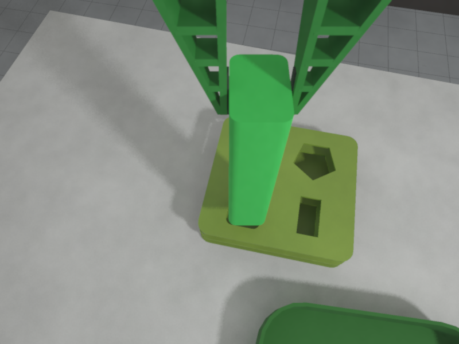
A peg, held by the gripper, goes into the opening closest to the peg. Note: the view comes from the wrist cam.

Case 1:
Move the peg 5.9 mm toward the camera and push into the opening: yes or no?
No. That move goes the wrong way. Tilt the peg's rear end 3 degrees toward the camera, pivoting on its bottom. Twist it 12 degrees clockwise, as seen from its rear end. Shift the peg 5.9 mm away from the camera. Then slide it straight in.
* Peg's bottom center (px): (246, 200)
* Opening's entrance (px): (246, 203)
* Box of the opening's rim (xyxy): [224, 179, 266, 230]
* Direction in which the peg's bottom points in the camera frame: [0.00, 0.48, 0.88]
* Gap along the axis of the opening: 22.2 mm
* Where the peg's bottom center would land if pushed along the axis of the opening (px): (244, 210)
